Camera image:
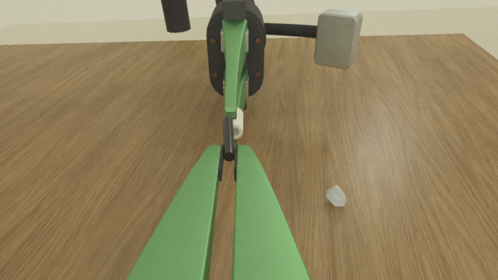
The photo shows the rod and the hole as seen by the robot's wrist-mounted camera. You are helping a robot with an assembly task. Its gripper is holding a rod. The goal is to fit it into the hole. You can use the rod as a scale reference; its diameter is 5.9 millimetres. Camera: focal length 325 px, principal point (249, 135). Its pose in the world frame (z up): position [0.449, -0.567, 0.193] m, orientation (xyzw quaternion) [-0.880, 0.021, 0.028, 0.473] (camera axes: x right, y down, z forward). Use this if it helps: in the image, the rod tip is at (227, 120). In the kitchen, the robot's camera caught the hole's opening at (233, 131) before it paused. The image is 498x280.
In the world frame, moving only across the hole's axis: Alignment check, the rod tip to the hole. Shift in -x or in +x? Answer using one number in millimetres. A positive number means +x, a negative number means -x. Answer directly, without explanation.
+2.5
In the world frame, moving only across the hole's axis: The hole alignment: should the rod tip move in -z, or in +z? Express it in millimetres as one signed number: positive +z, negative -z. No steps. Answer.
-9.9
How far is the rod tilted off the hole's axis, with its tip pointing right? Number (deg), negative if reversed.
-4
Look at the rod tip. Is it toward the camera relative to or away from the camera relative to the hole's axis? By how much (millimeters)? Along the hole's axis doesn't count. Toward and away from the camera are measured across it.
Toward, 9.4 mm
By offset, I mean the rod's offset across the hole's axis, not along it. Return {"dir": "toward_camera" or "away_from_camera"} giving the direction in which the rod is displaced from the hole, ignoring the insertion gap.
{"dir": "toward_camera"}
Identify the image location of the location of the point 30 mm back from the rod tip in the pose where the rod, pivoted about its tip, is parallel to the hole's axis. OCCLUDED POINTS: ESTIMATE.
(225, 149)
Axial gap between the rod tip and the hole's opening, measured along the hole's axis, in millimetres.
2.8 mm
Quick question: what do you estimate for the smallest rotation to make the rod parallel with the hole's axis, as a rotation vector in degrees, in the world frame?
[-2, 0, -4]
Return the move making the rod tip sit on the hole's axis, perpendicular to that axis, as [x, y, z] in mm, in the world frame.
[2.5, -0.1, -9.9]
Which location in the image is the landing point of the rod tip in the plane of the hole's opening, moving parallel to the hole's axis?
(228, 118)
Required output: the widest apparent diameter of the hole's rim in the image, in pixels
10 px
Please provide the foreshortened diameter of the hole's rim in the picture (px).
9 px
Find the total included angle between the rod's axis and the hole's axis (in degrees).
4°
